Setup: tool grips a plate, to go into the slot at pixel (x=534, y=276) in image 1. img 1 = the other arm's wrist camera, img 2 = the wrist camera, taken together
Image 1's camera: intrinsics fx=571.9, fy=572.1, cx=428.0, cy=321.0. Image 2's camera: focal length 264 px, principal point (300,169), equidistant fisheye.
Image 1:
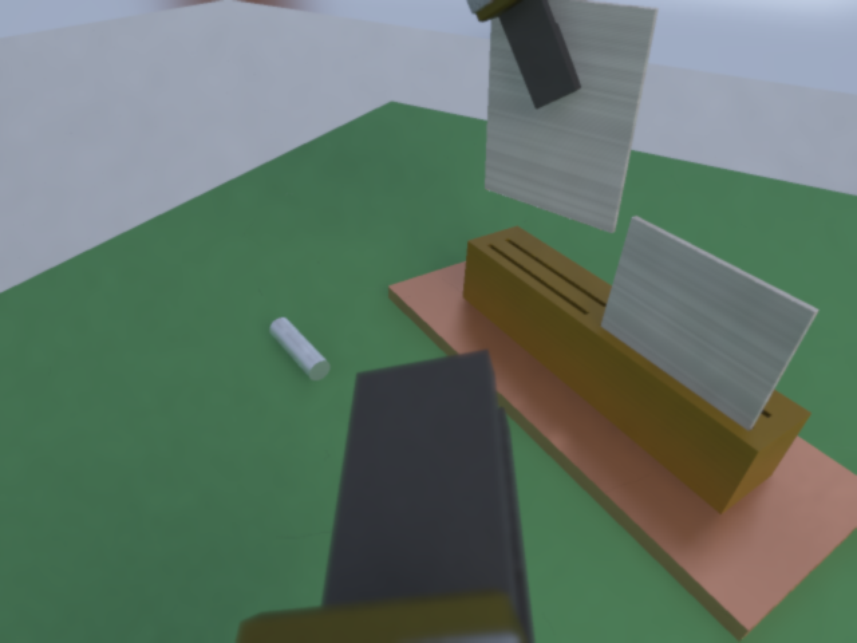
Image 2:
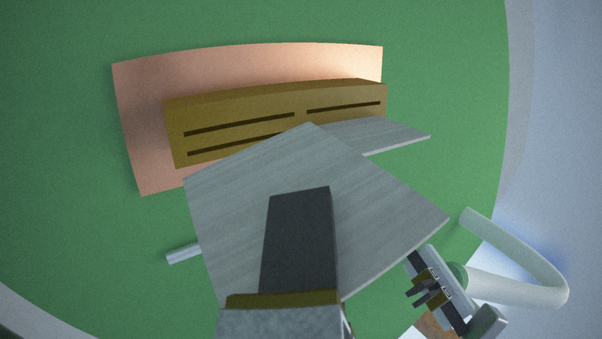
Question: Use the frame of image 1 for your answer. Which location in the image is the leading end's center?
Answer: (545,208)

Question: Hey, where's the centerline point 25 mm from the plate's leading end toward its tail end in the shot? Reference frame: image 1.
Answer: (551,153)

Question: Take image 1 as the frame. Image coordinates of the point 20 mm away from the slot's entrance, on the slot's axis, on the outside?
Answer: (541,237)

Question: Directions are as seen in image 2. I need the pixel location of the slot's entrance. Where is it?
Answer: (244,141)

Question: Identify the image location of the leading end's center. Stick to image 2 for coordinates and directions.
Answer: (248,149)

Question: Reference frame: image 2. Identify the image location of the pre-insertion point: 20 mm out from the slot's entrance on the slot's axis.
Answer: (257,153)

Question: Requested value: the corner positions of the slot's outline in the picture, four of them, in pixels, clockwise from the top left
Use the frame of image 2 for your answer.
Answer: (187,152), (294,129), (294,133), (188,156)

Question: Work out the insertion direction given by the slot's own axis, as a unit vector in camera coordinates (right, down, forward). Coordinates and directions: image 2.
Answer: [-0.51, -0.39, 0.77]

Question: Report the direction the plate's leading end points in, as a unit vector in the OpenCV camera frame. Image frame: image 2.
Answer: [-0.48, -0.46, 0.75]

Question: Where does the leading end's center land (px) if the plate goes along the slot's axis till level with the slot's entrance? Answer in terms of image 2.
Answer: (230,132)

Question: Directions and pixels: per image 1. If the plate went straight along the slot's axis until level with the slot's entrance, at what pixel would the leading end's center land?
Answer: (535,264)

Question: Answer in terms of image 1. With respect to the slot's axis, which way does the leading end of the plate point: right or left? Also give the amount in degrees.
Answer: 4 deg right

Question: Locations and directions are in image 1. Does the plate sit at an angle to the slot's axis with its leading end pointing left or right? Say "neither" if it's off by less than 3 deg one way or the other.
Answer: right

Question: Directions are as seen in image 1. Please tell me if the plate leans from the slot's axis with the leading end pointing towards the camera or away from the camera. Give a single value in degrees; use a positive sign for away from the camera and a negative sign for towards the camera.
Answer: 1

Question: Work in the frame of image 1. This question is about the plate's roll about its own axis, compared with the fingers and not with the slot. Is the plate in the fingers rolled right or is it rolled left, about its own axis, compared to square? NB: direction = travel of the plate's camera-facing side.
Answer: left

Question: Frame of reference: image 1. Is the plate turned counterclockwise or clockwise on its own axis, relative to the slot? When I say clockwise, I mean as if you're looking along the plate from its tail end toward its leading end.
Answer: counterclockwise

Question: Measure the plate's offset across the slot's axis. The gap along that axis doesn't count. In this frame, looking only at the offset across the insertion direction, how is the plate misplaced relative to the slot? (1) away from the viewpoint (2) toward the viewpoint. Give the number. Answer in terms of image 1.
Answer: 1

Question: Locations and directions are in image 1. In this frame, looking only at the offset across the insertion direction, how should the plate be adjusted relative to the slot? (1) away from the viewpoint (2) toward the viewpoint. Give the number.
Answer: 2

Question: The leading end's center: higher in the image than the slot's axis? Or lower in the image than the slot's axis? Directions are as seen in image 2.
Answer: higher

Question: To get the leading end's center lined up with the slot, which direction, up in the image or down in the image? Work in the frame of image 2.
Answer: down

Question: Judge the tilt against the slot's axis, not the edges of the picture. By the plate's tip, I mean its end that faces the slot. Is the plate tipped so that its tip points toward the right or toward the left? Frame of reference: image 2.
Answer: Its tip points toward the right.

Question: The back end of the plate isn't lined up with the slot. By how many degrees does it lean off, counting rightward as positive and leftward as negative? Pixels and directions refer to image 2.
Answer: -2°
